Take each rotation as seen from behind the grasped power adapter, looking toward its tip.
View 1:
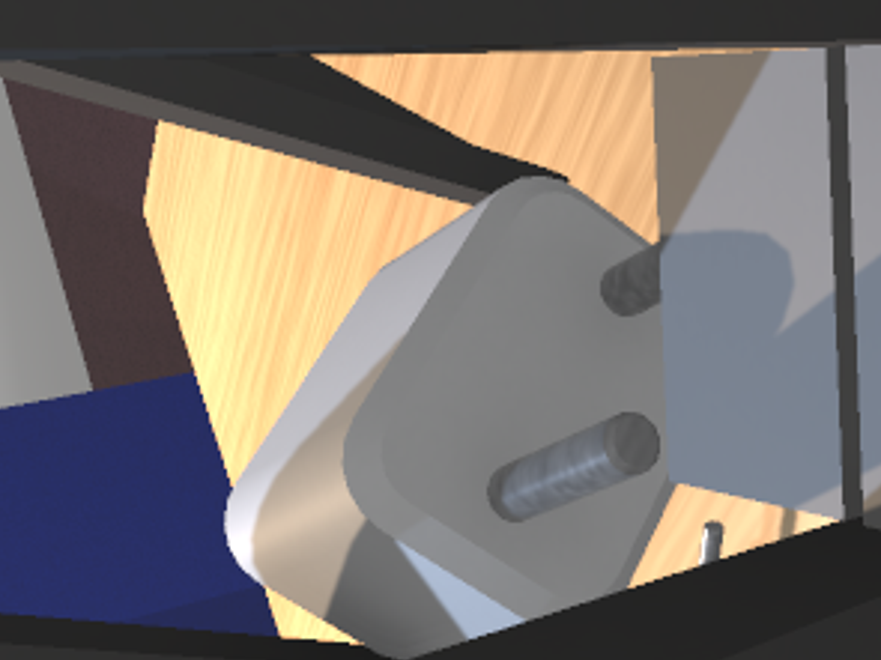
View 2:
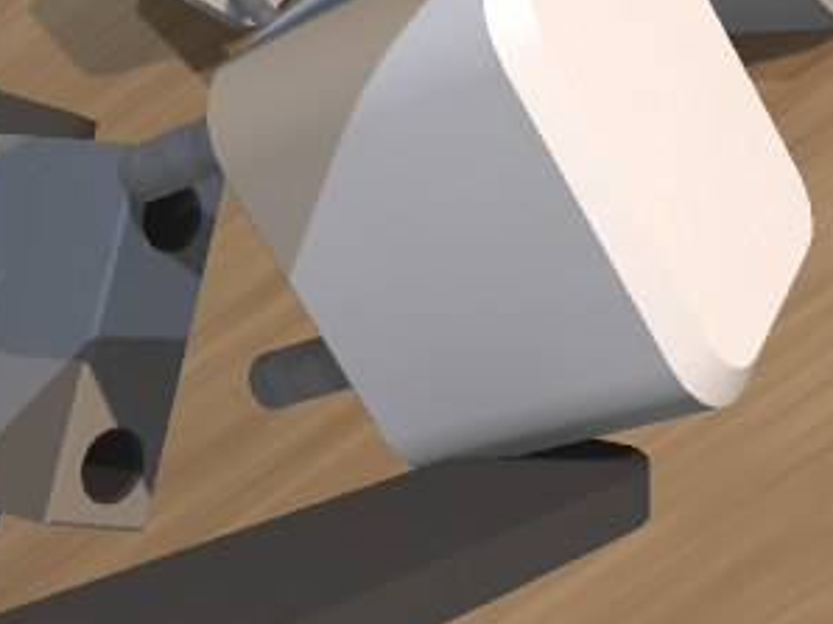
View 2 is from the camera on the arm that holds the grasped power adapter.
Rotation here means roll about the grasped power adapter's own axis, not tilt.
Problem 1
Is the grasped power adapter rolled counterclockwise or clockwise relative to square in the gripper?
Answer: Counterclockwise
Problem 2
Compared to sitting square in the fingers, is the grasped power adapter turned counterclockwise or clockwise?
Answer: Counterclockwise
